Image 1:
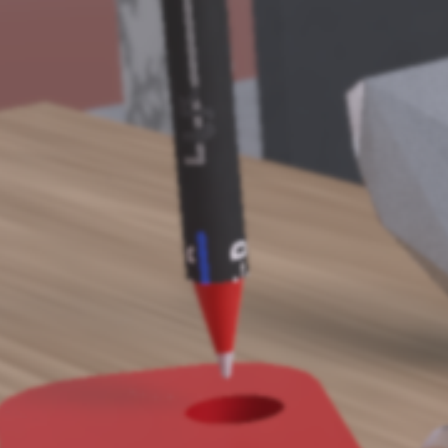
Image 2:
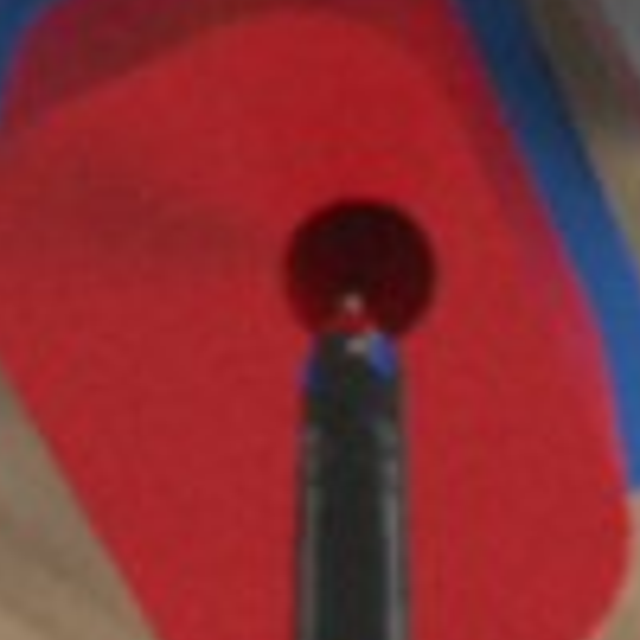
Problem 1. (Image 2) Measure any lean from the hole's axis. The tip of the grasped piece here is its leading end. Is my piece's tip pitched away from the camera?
No.
